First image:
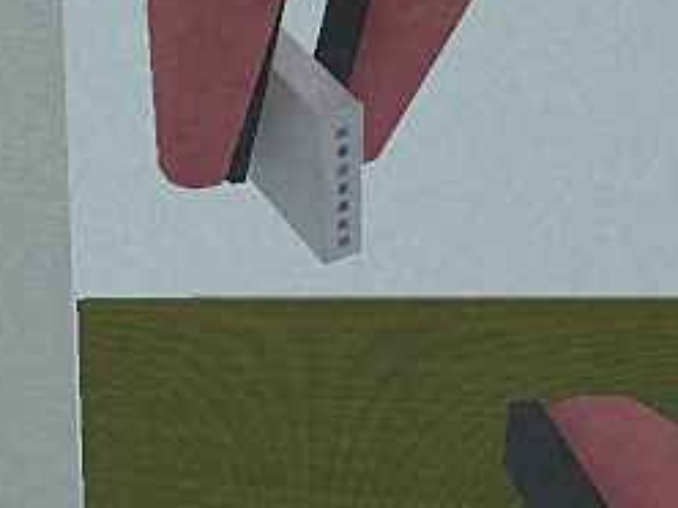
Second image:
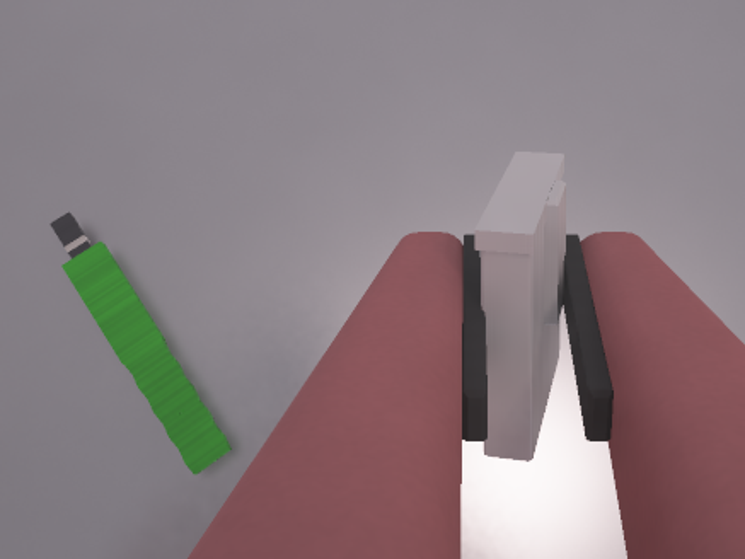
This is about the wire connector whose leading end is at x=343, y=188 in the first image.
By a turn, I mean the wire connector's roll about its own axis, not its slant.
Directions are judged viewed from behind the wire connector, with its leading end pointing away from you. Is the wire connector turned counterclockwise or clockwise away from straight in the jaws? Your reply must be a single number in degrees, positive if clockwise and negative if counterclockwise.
13
